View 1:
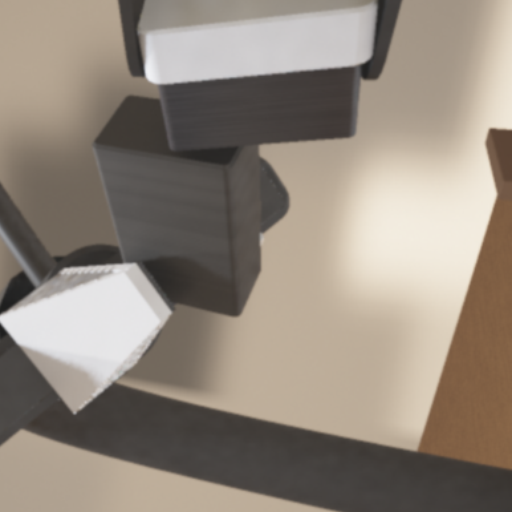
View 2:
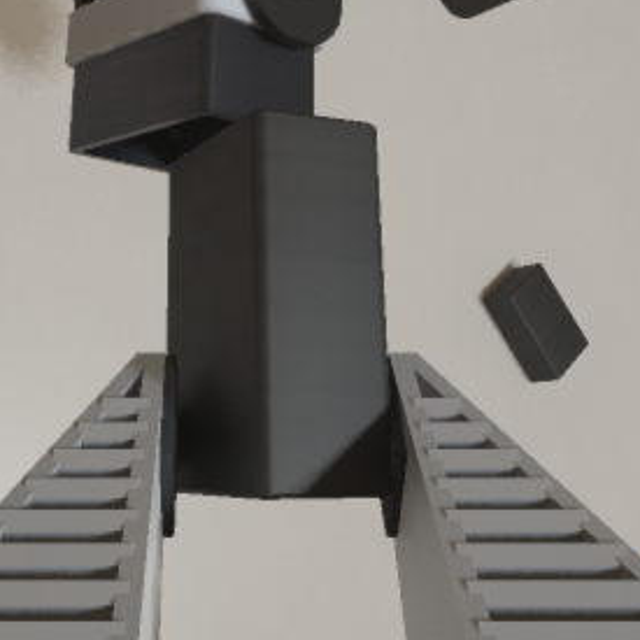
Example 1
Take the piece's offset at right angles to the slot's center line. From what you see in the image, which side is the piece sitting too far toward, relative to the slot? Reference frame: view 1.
The left
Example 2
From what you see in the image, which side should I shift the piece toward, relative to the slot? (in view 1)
The right
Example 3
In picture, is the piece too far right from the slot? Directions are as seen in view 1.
No
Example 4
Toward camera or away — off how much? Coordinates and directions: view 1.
2.6 mm away from the camera.
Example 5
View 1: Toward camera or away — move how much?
2.6 mm toward the camera.
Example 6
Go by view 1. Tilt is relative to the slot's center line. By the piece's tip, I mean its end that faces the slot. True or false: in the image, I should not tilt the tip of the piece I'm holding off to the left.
False
